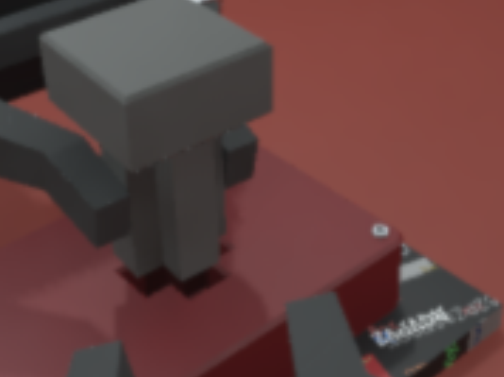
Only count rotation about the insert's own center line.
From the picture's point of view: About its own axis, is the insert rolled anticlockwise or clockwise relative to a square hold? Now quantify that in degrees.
anticlockwise, 1.2°

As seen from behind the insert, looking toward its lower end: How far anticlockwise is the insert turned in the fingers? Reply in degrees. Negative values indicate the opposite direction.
1.2
